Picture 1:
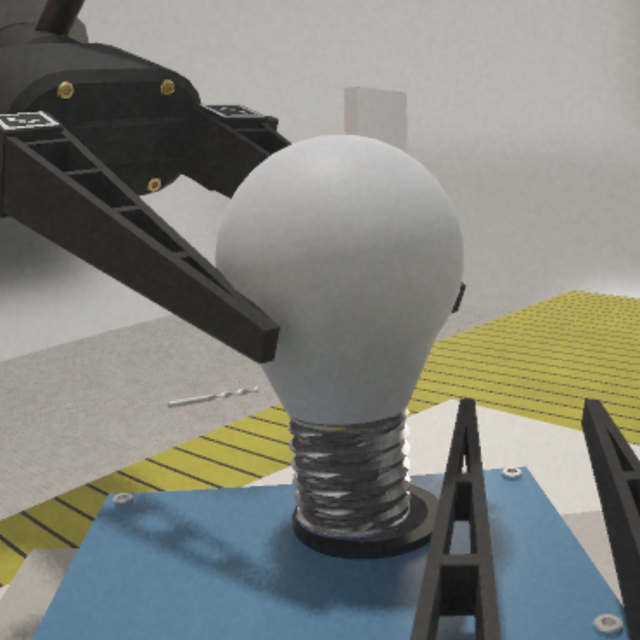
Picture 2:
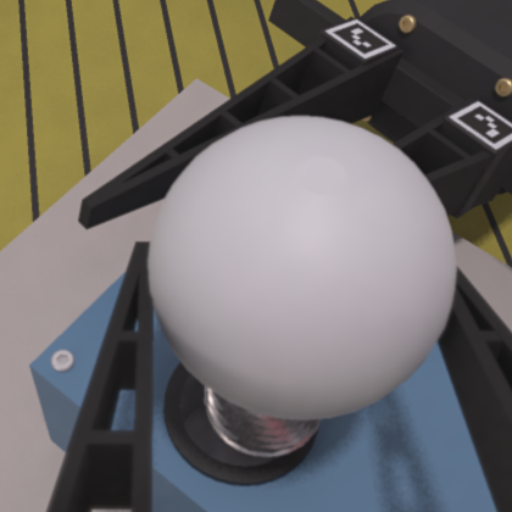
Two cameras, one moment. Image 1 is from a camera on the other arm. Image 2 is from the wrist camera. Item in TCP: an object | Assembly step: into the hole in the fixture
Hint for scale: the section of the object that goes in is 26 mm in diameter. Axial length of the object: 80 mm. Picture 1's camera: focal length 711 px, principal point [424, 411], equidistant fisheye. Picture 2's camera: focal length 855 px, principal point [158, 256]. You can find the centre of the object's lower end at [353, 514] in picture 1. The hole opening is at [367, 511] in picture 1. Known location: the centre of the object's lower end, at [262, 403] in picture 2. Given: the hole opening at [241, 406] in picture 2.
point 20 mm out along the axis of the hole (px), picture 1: [363, 429]
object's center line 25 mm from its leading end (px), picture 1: [347, 407]
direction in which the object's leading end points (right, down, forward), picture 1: [0.02, 0.94, 0.33]
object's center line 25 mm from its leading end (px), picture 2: [275, 352]
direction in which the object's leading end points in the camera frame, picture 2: [0.00, 0.54, 0.84]
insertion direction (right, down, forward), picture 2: [0.00, 0.55, 0.84]
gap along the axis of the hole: 1.2 mm
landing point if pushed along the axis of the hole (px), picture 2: [261, 405]
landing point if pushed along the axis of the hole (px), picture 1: [354, 518]

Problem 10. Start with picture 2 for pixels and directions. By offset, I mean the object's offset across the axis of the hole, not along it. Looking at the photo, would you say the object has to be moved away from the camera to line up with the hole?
No

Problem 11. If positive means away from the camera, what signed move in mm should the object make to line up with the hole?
-1.2 mm

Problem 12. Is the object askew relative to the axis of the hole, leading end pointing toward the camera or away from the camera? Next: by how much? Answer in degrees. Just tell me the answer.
0°

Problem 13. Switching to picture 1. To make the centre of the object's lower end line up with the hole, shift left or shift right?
right
